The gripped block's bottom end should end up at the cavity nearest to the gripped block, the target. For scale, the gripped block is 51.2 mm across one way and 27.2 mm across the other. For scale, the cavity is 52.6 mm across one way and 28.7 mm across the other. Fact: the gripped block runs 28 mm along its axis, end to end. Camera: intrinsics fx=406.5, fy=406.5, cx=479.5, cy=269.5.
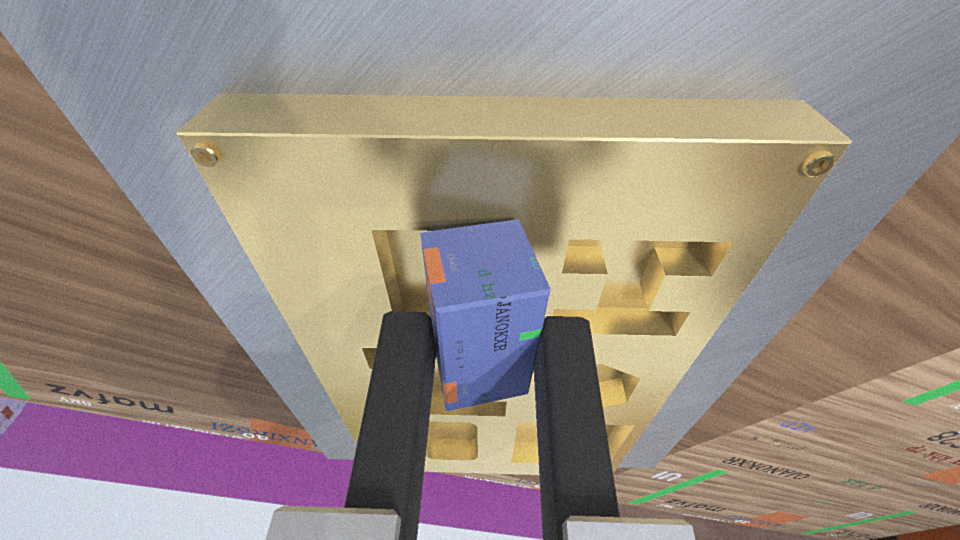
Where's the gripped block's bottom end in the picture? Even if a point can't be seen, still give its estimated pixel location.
(470, 286)
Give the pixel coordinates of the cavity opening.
(428, 289)
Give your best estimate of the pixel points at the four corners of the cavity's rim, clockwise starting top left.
(371, 229), (468, 231), (471, 334), (397, 333)
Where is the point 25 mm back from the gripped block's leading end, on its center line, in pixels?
(488, 352)
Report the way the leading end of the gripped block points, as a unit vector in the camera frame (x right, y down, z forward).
[-0.22, -0.71, 0.67]
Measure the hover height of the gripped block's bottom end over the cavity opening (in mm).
5.0 mm
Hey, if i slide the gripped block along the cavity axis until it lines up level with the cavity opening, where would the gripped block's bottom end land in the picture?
(470, 274)
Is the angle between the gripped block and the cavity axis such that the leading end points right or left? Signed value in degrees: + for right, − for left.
-14
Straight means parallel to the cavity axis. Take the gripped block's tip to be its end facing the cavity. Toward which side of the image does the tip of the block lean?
Left
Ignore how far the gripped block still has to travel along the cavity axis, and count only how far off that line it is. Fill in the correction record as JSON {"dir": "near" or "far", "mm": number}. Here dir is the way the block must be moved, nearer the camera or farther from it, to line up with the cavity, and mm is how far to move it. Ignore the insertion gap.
{"dir": "far", "mm": 9.6}
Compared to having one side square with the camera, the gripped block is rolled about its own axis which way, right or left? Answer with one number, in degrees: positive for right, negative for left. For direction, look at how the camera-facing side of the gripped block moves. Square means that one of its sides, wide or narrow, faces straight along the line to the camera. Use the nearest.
10
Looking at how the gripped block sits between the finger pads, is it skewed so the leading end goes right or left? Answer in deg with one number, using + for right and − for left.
-15
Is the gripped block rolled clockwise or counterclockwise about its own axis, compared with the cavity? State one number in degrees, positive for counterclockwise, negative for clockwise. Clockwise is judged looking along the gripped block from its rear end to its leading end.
-1
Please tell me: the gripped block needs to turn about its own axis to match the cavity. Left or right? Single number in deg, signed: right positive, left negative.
-1
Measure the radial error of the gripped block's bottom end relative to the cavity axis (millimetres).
16.6 mm
